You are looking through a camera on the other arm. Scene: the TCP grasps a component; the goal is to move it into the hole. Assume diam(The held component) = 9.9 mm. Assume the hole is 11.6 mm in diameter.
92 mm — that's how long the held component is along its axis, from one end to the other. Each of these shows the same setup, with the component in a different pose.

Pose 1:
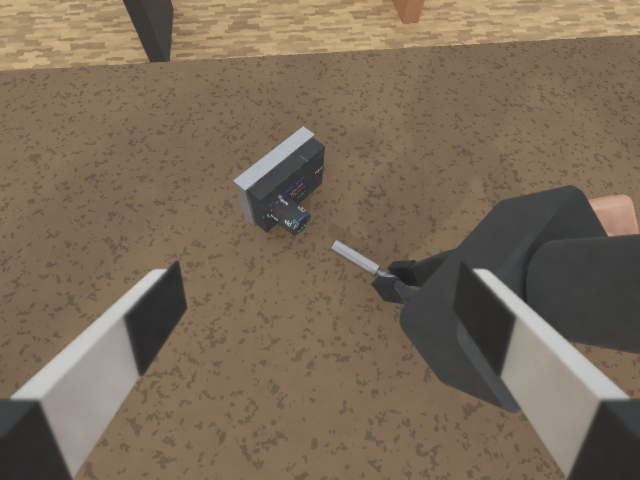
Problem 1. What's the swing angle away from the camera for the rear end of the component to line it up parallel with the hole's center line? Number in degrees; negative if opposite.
-3.3
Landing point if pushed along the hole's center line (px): (306, 223)
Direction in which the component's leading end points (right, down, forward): [-0.83, -0.51, 0.22]

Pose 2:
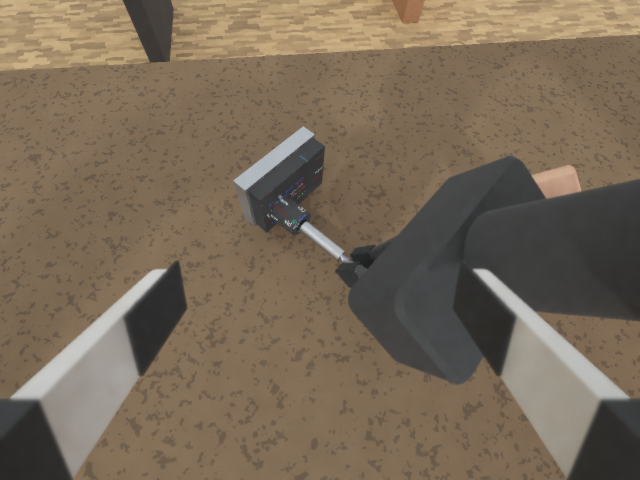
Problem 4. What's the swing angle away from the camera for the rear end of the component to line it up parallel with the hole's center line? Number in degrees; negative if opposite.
0.0
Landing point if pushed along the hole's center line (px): (302, 224)
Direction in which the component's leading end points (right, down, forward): [-0.75, -0.60, 0.27]

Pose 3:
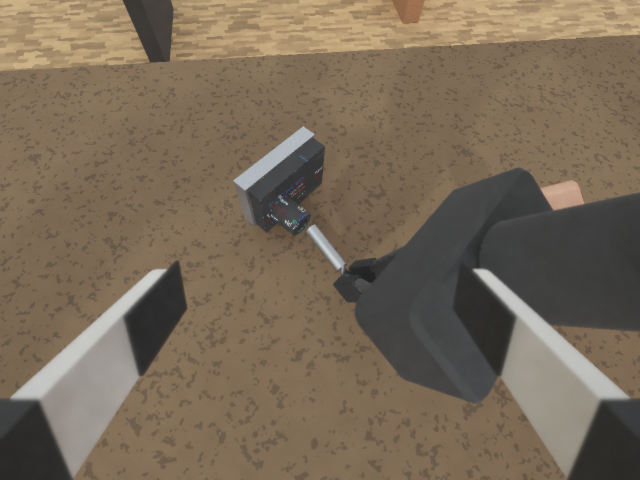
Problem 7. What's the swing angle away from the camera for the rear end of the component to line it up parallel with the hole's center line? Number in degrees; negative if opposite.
0.9
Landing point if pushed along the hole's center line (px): (301, 221)
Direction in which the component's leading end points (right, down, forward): [-0.60, -0.75, 0.28]

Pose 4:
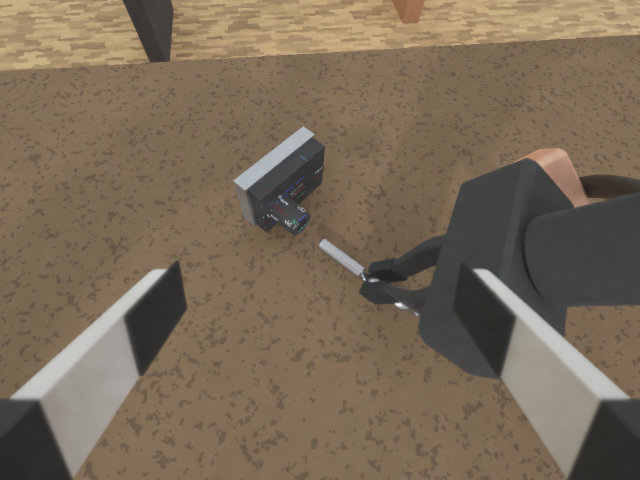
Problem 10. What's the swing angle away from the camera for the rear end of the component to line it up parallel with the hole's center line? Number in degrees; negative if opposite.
-1.9
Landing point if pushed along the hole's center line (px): (302, 228)
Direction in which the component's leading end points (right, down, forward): [-0.78, -0.58, 0.24]

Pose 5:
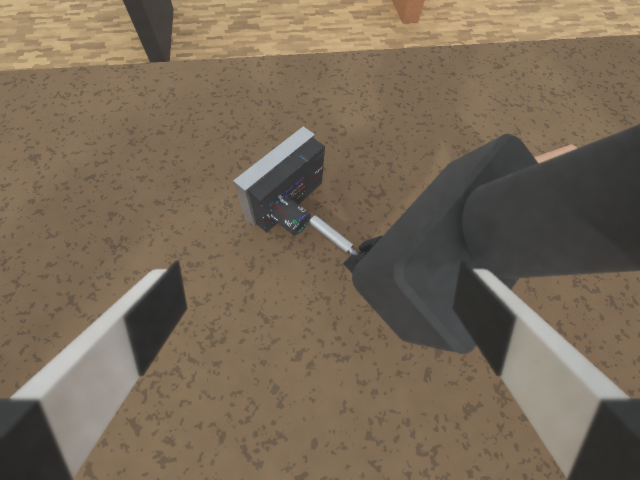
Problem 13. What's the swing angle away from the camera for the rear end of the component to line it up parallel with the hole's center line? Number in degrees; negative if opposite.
0.0
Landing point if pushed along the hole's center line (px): (309, 217)
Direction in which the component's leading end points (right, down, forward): [-0.75, -0.60, 0.27]

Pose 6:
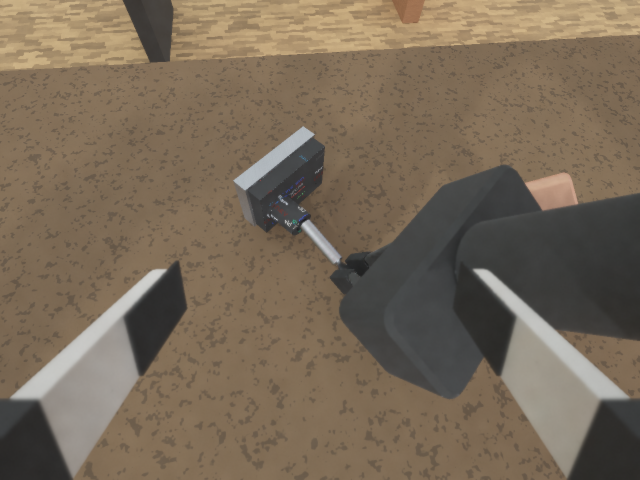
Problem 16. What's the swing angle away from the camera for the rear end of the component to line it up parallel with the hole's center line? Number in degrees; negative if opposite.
-3.1
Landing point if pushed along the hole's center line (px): (301, 221)
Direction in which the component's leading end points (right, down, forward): [-0.64, -0.73, 0.22]

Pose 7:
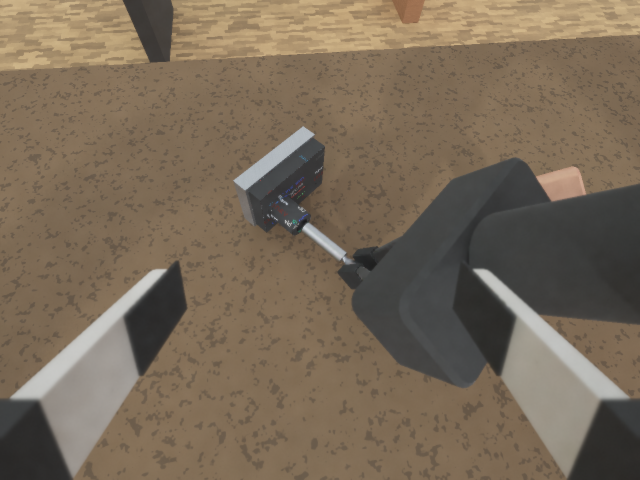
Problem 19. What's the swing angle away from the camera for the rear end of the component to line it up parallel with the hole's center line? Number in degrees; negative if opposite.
0.0
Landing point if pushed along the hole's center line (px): (301, 224)
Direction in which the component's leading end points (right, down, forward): [-0.75, -0.60, 0.27]

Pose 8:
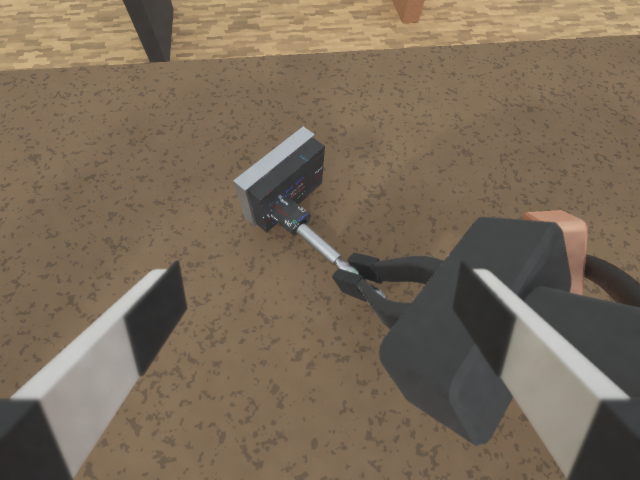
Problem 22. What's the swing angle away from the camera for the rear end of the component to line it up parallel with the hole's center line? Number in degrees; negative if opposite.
3.2
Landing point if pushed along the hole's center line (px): (298, 226)
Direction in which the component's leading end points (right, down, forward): [-0.71, -0.62, 0.33]
